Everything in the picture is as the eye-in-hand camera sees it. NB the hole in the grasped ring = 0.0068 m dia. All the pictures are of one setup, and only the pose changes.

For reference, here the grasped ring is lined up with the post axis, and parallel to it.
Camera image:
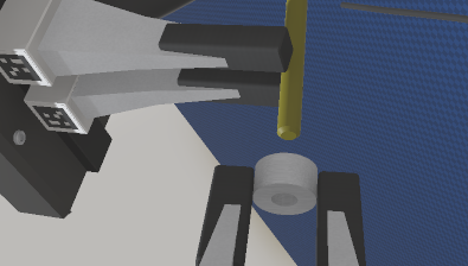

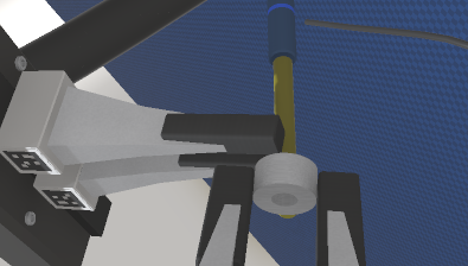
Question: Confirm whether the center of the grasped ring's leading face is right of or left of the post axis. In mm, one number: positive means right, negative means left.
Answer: 0

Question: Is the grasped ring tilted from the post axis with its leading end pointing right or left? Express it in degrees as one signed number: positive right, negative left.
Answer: 5

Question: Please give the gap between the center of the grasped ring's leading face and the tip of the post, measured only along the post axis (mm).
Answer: 1

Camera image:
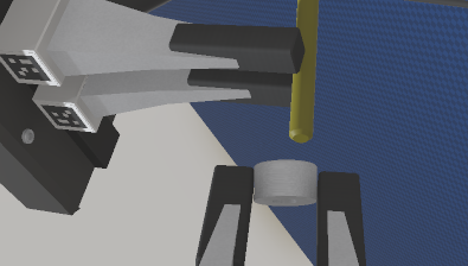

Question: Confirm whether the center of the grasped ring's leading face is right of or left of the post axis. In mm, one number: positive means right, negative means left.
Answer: -4

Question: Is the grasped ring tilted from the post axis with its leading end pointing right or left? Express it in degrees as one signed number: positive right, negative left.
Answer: -4

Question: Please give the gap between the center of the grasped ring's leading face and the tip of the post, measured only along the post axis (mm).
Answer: 10

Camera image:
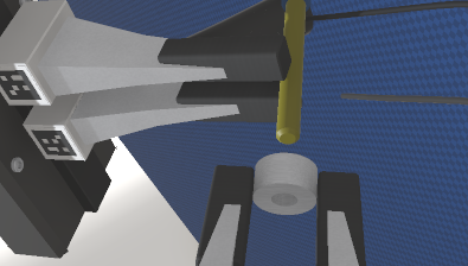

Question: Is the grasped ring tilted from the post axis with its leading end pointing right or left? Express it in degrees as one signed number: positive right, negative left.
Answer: 0

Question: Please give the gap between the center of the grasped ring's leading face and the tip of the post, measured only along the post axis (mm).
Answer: 8

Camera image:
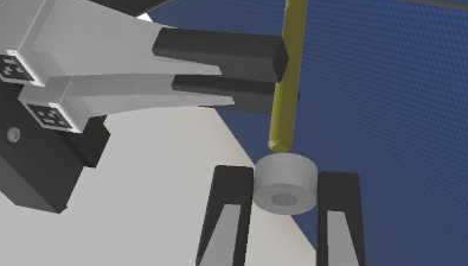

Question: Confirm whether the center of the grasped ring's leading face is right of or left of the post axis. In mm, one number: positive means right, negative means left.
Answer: 2

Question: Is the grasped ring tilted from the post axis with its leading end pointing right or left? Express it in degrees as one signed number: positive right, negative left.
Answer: -2

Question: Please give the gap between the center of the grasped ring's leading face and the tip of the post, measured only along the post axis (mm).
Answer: 5

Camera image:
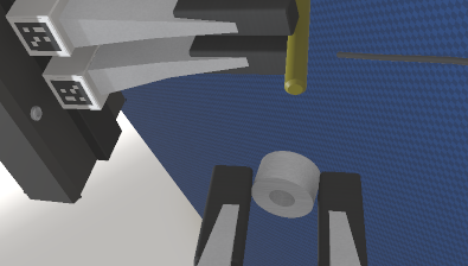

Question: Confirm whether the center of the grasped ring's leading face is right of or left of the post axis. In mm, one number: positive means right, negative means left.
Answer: 0

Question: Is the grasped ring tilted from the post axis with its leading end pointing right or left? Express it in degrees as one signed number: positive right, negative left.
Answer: 11

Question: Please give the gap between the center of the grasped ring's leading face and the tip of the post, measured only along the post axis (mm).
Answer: 29

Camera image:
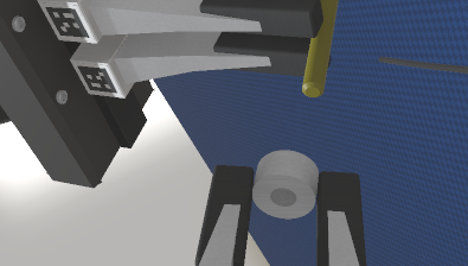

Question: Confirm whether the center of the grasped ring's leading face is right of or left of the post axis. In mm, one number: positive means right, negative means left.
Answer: -3

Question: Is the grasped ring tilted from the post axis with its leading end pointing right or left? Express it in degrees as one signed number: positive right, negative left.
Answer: 0

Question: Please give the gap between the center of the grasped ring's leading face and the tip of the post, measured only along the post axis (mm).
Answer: 30

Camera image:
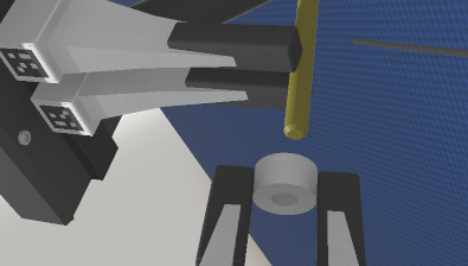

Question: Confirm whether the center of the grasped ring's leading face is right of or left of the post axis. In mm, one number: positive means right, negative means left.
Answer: -1

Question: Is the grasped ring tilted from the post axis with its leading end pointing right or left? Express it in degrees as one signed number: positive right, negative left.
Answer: -2

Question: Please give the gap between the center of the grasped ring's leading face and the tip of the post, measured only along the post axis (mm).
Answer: 9
